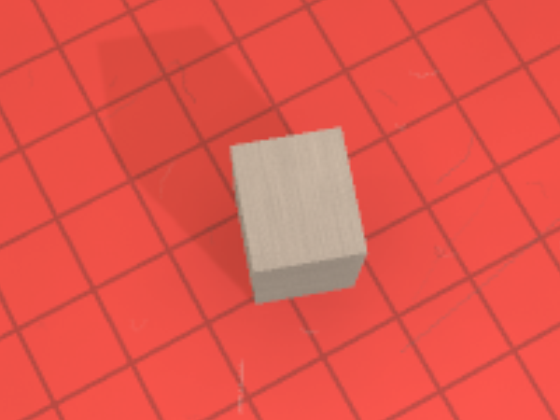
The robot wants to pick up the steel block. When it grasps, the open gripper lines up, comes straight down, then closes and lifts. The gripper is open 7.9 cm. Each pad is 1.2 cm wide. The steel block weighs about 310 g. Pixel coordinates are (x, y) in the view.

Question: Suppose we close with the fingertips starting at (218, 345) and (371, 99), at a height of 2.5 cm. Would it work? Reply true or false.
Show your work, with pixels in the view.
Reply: Way in: clear.
The fingers overlap it by 1.6 cm from their tips.
Width at the pads: 4.3 cm
Once gripped, the pads press on it head-on.
Weight: about 310 g
Center of mass: (295, 220), 0.1 cm horizontally from the middle of where it's gripped
The pads can hold that.
Answer: true
